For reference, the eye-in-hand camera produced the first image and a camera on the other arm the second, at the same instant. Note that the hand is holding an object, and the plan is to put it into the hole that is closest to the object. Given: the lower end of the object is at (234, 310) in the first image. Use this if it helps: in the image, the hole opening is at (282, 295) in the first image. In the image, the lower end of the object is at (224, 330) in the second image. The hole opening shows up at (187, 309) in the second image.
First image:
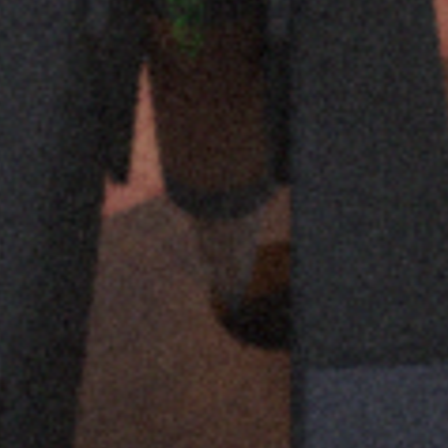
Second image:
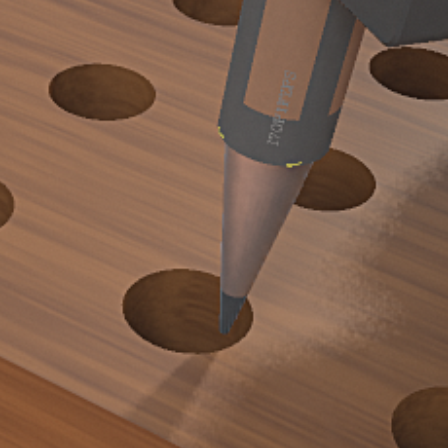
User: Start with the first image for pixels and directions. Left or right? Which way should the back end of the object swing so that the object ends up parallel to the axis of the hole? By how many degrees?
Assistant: 2° right
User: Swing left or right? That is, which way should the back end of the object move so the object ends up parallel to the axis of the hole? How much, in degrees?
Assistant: 2° right
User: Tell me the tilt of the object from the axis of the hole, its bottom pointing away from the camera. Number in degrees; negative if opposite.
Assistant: +2
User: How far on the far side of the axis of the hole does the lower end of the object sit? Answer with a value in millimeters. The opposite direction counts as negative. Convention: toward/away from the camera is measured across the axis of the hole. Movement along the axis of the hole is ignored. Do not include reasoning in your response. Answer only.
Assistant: -2.3
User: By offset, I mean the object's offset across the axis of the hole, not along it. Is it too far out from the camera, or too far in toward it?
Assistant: Too far in toward the camera, 2.3 mm.
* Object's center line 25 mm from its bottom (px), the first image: (222, 188)
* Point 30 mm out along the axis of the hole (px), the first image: (283, 136)
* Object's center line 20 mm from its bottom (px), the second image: (258, 193)
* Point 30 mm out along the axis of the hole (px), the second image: (222, 87)
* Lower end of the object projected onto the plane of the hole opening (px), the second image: (223, 332)
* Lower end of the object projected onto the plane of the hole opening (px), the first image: (234, 311)
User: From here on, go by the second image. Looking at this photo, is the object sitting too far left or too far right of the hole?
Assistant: It's sitting too far right.
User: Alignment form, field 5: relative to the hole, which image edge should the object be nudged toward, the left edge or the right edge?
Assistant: Left edge
